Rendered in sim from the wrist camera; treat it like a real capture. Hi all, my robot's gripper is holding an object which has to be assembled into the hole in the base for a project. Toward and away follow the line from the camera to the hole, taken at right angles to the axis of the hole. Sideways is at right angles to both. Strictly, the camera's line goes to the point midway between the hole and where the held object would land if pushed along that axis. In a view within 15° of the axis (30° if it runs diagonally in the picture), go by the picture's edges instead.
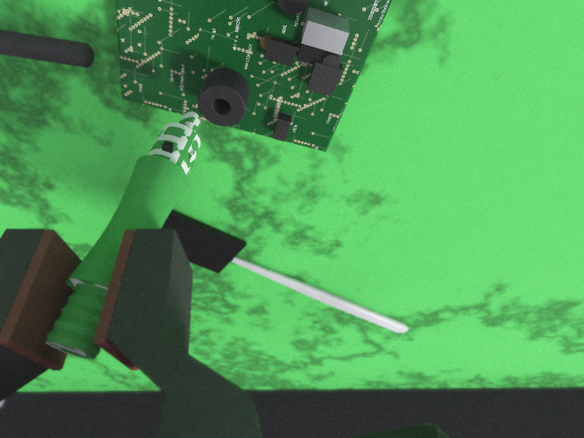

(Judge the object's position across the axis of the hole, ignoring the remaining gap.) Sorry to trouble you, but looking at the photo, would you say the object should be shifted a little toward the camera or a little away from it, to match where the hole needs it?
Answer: toward
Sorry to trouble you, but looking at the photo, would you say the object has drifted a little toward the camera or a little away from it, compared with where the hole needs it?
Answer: away
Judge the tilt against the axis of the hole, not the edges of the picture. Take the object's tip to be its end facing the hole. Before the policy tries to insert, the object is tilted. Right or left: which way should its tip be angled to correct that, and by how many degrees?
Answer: Left, 4 degrees
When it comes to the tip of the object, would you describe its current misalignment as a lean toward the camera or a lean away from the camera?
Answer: Toward
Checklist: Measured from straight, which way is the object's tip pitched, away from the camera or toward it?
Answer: The tip is pitched 10° toward the camera.
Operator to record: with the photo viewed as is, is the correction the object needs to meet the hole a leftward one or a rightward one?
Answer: Rightward
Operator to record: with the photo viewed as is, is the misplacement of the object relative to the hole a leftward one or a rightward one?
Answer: Leftward
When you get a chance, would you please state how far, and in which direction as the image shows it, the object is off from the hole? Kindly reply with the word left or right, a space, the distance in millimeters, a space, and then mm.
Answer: left 7 mm
